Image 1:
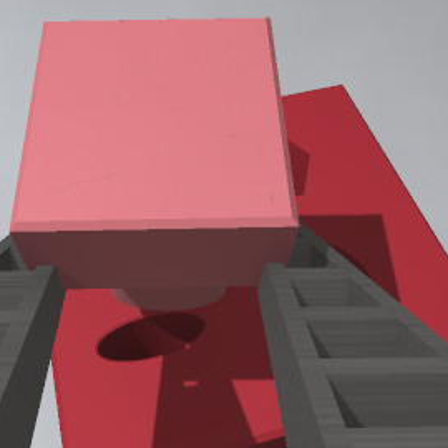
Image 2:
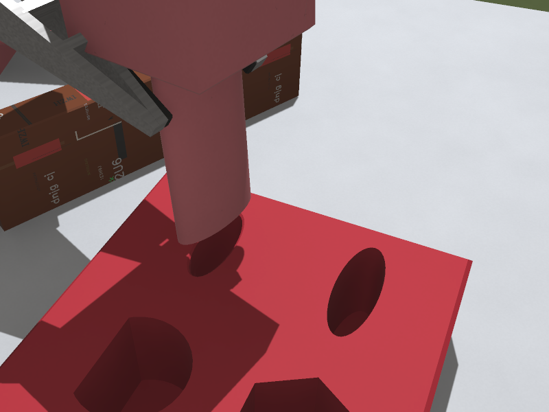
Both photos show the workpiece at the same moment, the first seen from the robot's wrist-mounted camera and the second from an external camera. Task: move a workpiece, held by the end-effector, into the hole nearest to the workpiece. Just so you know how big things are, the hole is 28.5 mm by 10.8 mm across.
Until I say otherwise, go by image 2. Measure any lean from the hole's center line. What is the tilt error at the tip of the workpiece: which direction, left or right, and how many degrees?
Right, 3.0°

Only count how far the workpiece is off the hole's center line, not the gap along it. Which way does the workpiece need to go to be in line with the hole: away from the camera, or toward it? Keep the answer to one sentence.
It needs to go away from the camera.

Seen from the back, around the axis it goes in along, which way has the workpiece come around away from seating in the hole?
Clockwise

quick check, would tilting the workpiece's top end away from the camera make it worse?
yes

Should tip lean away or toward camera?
away

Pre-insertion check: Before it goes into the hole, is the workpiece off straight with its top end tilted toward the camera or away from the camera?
Its top end is tilted 5.0° away from the camera.
